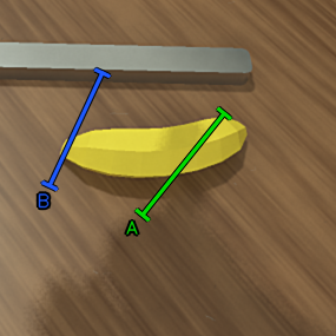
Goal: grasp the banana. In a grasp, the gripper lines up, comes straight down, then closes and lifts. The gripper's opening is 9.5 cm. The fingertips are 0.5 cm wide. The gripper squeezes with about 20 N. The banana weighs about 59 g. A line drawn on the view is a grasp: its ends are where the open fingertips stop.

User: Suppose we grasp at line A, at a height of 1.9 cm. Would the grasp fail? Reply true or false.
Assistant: true
